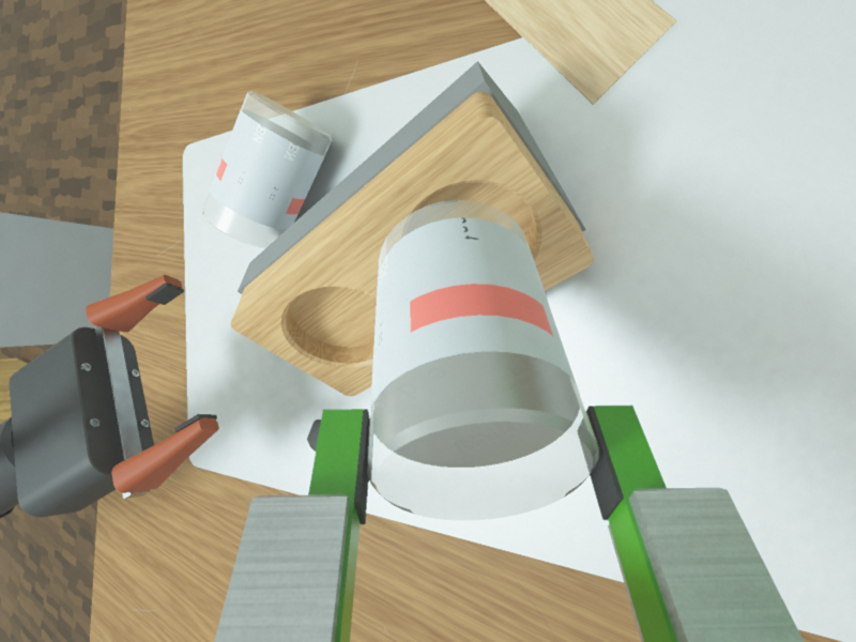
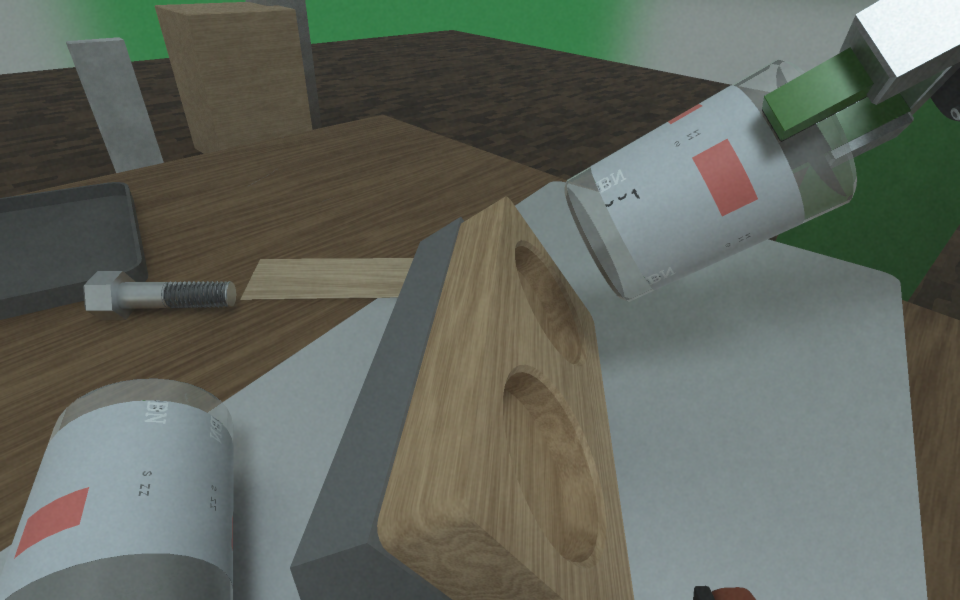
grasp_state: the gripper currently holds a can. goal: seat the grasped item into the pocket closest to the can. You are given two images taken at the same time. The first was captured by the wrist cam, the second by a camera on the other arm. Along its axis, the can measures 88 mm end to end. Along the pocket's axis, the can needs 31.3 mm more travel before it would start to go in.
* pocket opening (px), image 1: x=470, y=245
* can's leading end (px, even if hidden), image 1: x=453, y=264
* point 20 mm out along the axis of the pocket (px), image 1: x=475, y=272
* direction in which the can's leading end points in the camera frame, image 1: [-0.04, -0.71, 0.70]
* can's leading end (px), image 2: x=595, y=242
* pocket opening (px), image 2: x=552, y=301
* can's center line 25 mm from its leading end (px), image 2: x=650, y=214
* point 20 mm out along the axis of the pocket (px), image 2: x=590, y=283
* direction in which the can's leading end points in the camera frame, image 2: [-0.82, 0.42, 0.38]
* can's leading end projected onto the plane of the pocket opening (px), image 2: x=533, y=274
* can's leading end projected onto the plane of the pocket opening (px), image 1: x=449, y=220
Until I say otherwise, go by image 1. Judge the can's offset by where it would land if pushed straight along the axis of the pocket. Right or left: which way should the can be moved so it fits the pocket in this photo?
right
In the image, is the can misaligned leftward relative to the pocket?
Yes
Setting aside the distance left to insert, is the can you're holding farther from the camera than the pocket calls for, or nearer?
Nearer
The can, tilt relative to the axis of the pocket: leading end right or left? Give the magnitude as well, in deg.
1° left
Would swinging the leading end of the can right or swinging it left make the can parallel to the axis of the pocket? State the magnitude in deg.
1° right
